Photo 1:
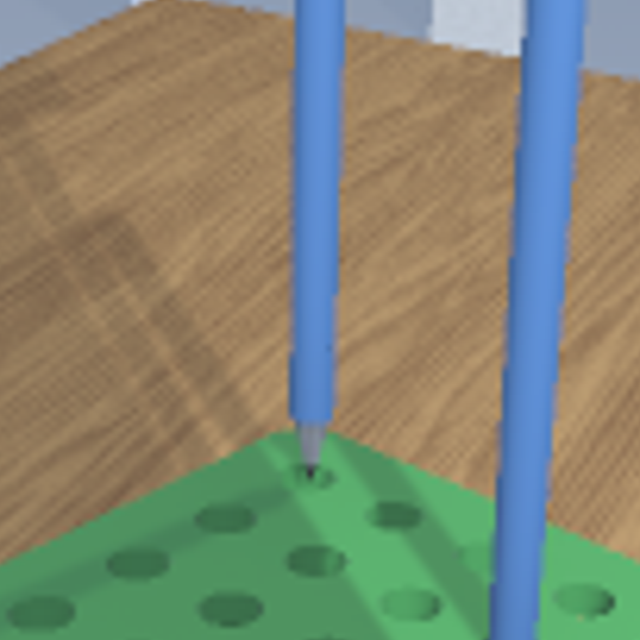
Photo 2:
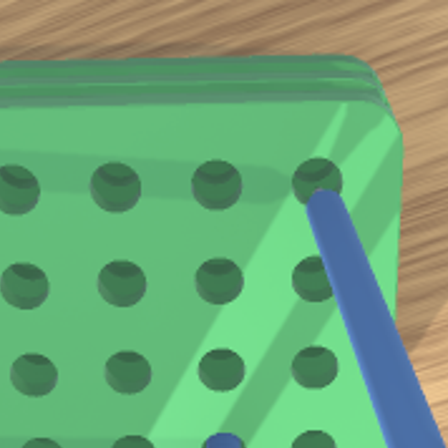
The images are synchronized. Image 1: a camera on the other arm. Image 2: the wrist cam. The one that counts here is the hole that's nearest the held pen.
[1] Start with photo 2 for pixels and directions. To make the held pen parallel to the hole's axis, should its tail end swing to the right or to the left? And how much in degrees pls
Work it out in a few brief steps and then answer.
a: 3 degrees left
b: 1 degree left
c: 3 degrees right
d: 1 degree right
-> Leading end at (317, 188)
50 mm back along its center line: (356, 291)
If it were straight, that would be at (341, 292)
The difference has a component of 15.5 px to the right
At about 6.33 px/mm, that's 15.5 / 6.33 = 2.4 mm
Its tail end leans asin(2.4 / 50) = 3° that way, so its leading end points to the left
Answer: a
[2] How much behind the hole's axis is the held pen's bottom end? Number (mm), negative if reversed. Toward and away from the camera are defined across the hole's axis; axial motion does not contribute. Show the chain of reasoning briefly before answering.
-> Photo 2: leading end at (317, 188), hole at (317, 183)
Photo 1: leading end at (310, 478), hole at (305, 477)
Let g be the gap along the axis, d the offset away from photo 2's camera, and s the offset to the right in photo 2
s ≈ -0.2 mm
In photo 2 it looks 1.0 mm out along the axis: 0.32 g + 0.95 d = 1.0
In photo 1 it looks -0.2 mm out along the axis: 0.88 g - 0.23 d + 0.41 s = -0.2
Solving: g = 0.1 mm, d = 1.0 mm
Answer: +1.0
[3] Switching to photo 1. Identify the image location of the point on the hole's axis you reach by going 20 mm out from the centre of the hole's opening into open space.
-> (303, 364)
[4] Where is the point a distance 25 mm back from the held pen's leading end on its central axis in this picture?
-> (313, 333)
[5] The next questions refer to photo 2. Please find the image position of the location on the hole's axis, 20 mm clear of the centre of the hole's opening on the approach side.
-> (325, 220)
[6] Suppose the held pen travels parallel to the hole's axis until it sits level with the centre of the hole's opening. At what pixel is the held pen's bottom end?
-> (317, 188)
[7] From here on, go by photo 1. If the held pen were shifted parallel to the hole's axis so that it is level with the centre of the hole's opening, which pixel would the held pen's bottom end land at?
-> (310, 479)
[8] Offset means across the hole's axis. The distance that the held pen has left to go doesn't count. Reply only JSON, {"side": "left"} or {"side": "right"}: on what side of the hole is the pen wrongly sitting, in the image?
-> {"side": "right"}
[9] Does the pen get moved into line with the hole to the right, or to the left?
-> left
